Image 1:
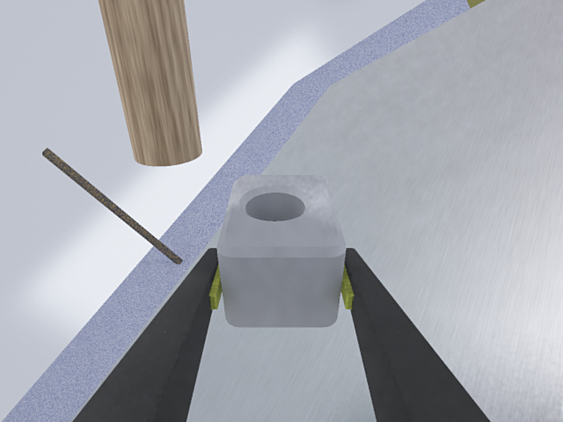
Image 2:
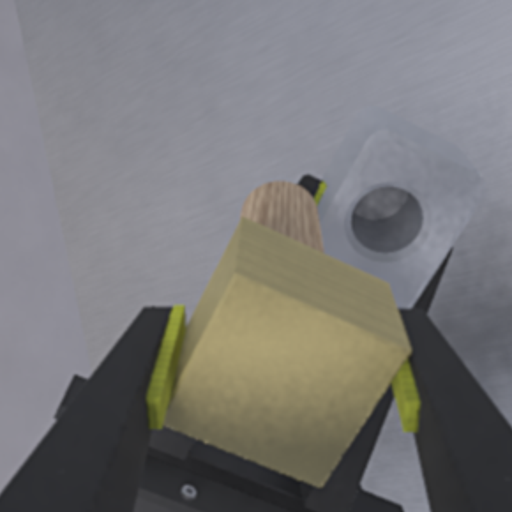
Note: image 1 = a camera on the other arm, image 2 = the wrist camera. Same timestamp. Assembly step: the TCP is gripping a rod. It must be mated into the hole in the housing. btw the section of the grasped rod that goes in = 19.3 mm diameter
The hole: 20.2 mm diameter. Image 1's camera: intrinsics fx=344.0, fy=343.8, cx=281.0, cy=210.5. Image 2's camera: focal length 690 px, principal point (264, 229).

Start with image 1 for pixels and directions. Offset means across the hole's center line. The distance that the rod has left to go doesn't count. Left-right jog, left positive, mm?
-31 mm
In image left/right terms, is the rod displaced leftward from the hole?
Yes
